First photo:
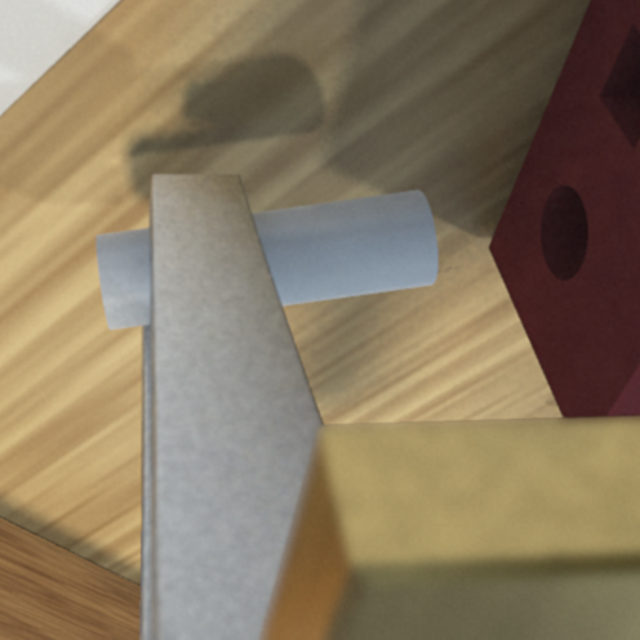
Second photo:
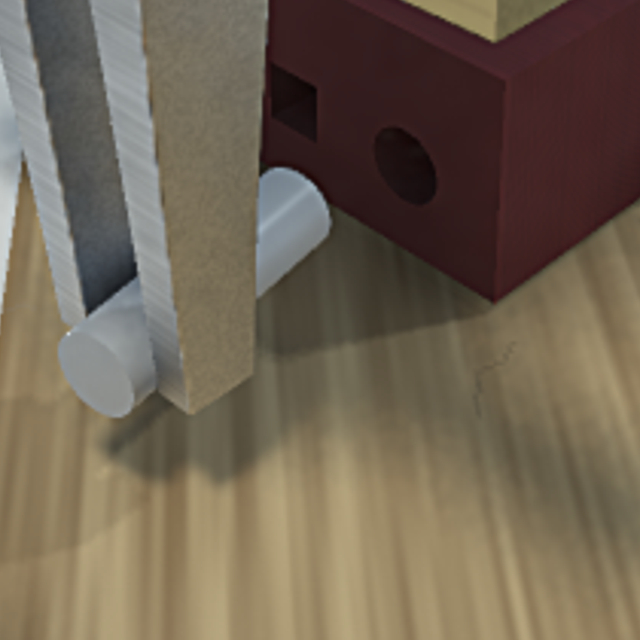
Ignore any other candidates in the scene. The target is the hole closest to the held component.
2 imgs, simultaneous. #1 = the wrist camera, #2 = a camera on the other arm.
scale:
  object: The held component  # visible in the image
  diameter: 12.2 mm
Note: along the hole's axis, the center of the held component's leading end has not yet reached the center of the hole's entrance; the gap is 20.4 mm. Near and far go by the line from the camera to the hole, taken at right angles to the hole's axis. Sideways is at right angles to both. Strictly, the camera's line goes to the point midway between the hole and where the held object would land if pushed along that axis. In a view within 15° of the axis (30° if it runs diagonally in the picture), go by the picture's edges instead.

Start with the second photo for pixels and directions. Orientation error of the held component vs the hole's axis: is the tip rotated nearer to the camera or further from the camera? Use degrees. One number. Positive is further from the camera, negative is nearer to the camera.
7

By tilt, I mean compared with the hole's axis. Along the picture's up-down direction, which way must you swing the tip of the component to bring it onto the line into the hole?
Downward

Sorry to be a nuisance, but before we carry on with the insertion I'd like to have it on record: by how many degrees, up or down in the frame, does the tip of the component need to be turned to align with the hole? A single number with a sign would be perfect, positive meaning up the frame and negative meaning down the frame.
-7°

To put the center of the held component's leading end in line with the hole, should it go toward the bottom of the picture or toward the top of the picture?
down

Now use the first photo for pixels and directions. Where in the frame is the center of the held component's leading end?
(424, 237)

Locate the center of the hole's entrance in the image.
(563, 232)

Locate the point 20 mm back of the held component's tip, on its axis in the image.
(268, 259)

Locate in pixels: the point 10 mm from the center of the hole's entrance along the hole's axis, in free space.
(491, 233)

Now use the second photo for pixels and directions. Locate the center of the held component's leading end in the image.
(294, 206)

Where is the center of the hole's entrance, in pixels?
(404, 166)

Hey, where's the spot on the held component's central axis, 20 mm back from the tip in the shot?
(203, 283)

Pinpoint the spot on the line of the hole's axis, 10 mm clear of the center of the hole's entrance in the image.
(357, 196)

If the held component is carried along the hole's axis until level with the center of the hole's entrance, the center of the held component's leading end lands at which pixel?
(395, 145)

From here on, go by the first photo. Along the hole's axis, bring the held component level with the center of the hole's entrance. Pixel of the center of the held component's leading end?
(576, 236)

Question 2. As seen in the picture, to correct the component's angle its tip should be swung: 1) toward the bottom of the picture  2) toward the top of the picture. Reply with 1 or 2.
1
